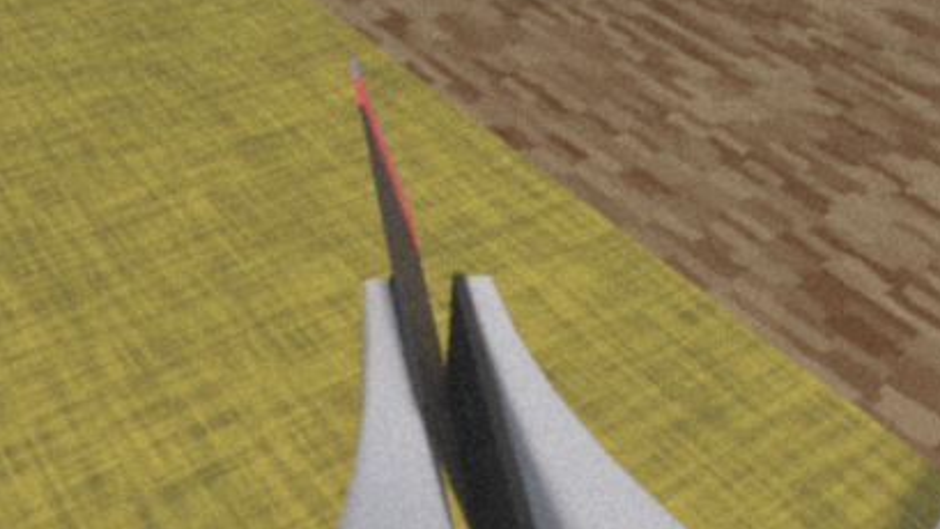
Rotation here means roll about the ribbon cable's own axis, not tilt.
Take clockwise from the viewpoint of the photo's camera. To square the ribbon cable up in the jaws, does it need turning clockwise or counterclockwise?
clockwise
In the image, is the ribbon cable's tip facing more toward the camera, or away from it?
away
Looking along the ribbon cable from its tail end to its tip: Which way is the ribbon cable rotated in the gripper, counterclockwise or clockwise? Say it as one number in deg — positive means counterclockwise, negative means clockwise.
19.2
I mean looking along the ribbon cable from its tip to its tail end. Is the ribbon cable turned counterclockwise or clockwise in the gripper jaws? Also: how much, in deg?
19.2 degrees clockwise
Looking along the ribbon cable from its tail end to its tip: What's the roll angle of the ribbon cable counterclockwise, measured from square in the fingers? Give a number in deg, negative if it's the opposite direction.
19.2
